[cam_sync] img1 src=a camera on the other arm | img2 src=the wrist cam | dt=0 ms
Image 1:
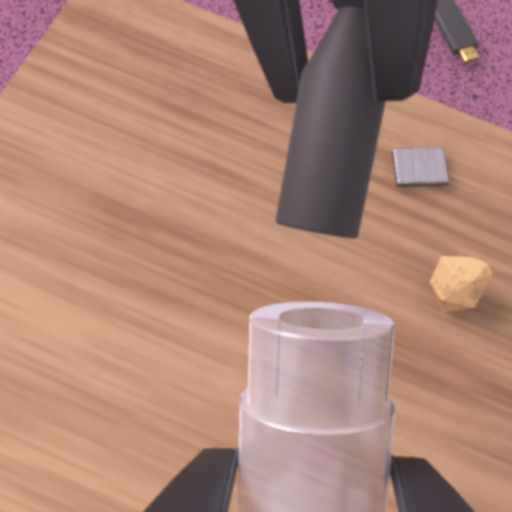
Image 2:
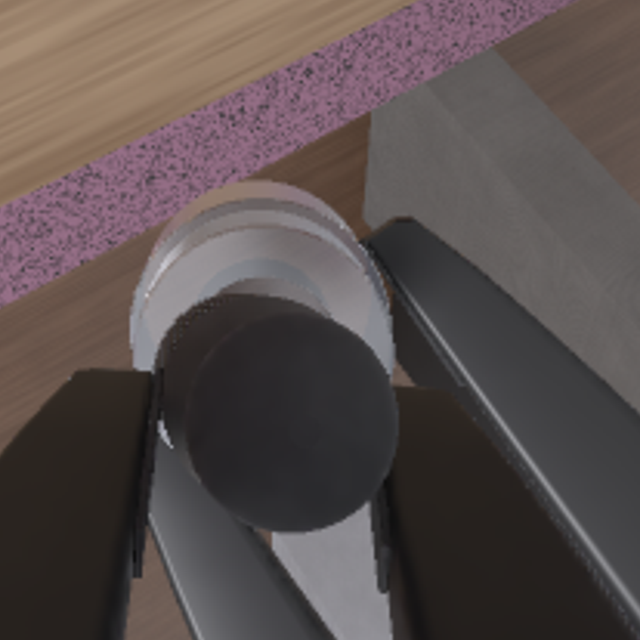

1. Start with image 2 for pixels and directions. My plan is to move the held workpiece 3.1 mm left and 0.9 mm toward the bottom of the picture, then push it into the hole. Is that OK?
No. That move goes the wrong way. Tilt the held workpiece's back end 4° left and 8° toward the bottom of the picture, pivoting on its leading end. Move the held workpiece 3.1 mm right and 0.9 mm toward the bottom of the picture. Then guide it straight in.
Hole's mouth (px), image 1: (322, 317)
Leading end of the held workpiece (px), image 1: (316, 231)
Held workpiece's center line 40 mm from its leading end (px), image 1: (356, 24)
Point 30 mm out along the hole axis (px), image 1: (330, 167)
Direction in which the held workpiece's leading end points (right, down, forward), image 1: [-0.19, 0.97, 0.16]
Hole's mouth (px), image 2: (263, 355)
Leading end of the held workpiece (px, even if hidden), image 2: (236, 378)
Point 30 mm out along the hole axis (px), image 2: (270, 414)
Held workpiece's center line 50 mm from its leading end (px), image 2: (293, 422)
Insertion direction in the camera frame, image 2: [-0.01, 0.04, 1.00]
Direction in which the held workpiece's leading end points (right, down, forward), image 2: [-0.09, 0.17, 0.98]
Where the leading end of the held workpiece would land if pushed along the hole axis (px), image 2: (235, 347)
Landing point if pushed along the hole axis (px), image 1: (311, 314)

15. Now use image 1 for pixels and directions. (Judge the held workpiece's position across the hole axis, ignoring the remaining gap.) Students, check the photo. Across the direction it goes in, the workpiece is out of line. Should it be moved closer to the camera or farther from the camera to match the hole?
Closer

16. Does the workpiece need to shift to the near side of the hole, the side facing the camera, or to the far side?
near
